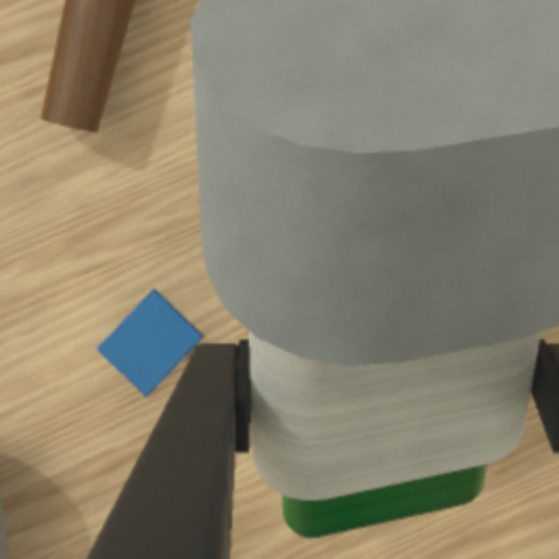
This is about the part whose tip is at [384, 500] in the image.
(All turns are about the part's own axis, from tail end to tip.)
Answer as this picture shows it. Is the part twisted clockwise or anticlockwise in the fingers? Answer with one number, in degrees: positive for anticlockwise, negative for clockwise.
14
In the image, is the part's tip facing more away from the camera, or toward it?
away
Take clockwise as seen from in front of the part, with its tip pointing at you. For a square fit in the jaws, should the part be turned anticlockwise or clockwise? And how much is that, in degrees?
14 deg anticlockwise
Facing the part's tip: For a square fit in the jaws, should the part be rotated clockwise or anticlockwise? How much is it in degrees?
14 deg anticlockwise
